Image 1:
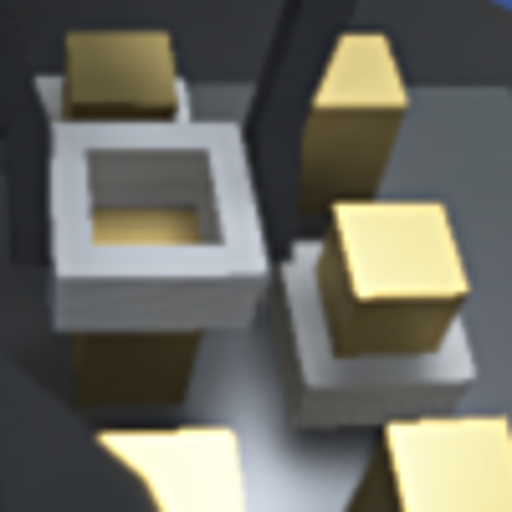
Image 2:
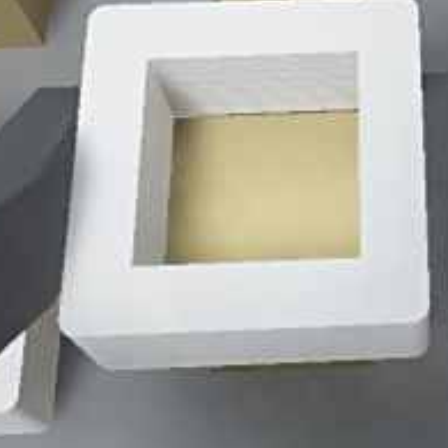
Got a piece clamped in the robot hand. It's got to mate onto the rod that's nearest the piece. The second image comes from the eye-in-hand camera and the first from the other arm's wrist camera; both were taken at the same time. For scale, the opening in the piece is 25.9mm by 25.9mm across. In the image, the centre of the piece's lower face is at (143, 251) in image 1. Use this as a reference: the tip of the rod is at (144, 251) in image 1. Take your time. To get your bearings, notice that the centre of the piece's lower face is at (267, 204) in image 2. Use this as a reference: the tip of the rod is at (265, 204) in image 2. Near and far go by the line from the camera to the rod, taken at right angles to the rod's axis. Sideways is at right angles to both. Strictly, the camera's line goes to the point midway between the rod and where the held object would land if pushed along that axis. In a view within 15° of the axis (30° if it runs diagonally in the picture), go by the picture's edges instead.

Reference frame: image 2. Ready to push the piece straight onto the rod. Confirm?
Yes. It's lined up and straight, so push it straight on.
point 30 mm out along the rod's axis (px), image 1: (161, 154)
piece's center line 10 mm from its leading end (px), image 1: (148, 220)
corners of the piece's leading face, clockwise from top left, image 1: (42, 179), (225, 178), (252, 328), (51, 331)
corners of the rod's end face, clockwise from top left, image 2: (174, 118), (361, 111), (364, 297), (162, 305)
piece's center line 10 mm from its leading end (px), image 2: (257, 177)
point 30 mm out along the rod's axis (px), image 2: (233, 114)
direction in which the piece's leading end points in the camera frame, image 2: [-0.01, 0.46, 0.89]
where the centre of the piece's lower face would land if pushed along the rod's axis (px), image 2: (267, 204)
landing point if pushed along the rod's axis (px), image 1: (143, 251)
